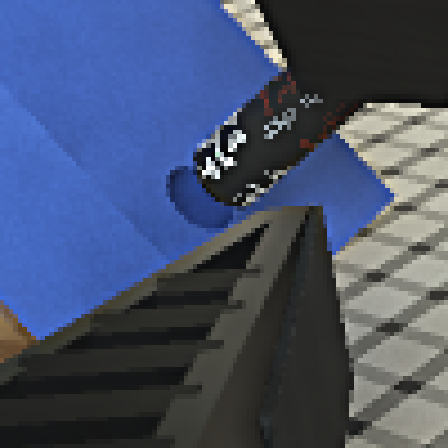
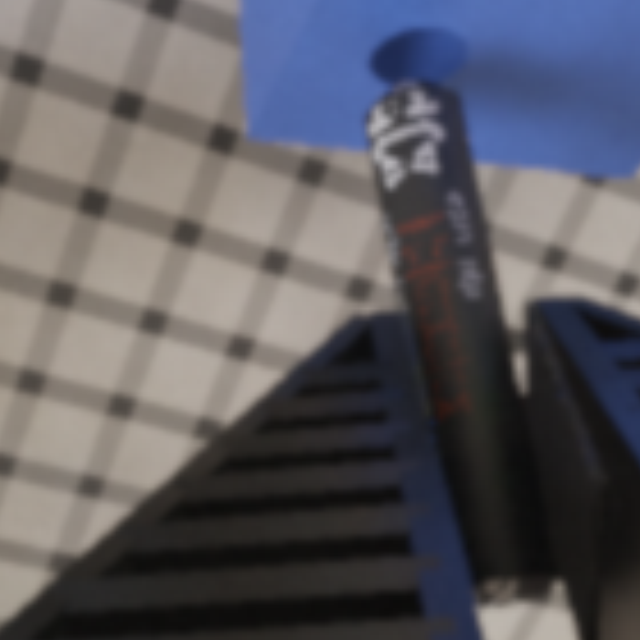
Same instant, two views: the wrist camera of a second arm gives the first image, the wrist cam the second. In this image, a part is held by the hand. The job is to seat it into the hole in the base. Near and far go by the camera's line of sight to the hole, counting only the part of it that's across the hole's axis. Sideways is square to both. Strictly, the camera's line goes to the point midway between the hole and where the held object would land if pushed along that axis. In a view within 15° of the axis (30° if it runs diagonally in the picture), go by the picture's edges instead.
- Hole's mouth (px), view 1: (200, 198)
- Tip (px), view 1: (217, 182)
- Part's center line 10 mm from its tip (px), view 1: (276, 129)
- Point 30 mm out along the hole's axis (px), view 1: (363, 31)
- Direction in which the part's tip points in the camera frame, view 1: [-0.71, 0.52, 0.47]
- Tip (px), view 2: (410, 99)
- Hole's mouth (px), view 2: (418, 58)
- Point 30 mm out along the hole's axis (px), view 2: (456, 380)
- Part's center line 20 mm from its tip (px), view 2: (452, 318)
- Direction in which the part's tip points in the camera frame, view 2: [-0.13, -0.95, 0.27]
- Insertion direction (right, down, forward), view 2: [-0.05, -0.94, 0.34]
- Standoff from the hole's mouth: 4.2 mm
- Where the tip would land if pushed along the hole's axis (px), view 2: (405, 58)
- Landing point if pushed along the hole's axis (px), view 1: (196, 203)
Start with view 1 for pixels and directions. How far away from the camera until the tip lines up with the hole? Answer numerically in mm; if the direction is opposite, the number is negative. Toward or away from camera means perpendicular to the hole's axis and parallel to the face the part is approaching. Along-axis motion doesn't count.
1.1
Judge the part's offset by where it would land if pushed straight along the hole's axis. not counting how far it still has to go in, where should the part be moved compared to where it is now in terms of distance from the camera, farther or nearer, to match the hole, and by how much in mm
farther, 1.1 mm
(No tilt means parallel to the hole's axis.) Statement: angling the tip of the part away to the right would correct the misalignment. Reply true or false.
true
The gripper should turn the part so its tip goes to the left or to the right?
So the tip goes to the right.
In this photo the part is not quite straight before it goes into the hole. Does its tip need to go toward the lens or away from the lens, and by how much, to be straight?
Away from the lens, 5°
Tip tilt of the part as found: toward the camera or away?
As found, the tip is tilted 5° toward the camera.
